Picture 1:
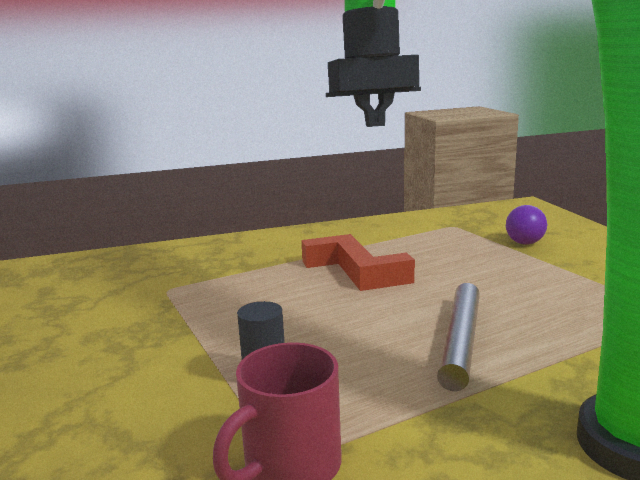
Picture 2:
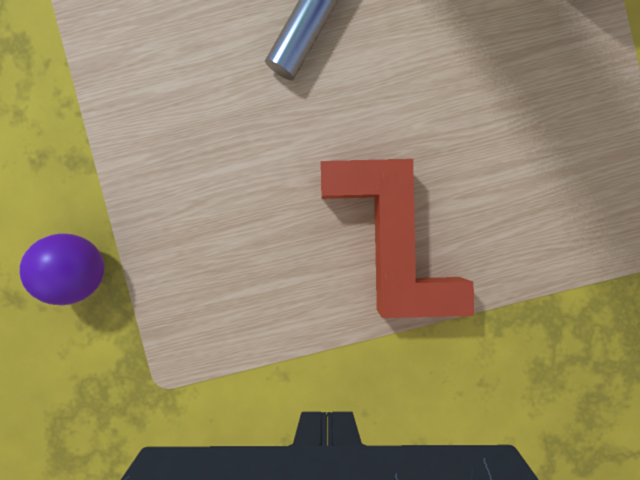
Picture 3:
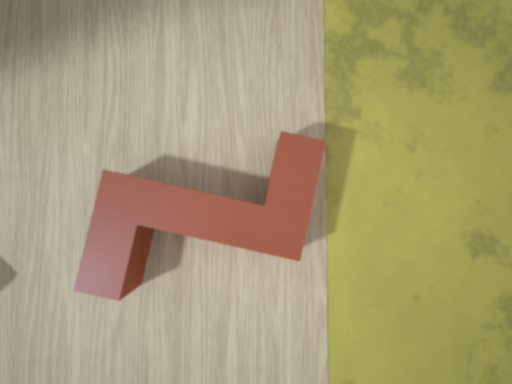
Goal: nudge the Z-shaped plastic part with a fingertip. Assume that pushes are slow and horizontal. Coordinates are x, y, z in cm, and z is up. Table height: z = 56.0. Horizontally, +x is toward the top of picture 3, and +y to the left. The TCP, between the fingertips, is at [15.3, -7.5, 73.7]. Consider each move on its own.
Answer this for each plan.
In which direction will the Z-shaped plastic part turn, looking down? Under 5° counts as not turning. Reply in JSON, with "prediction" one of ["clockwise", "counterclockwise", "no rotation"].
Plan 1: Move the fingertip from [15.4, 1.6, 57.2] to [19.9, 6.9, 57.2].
{"prediction": "clockwise"}
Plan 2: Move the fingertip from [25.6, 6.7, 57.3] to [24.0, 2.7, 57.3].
{"prediction": "no rotation"}
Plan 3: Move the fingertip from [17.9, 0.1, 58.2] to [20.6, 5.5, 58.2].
{"prediction": "clockwise"}
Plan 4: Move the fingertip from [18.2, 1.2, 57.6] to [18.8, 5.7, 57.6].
{"prediction": "clockwise"}
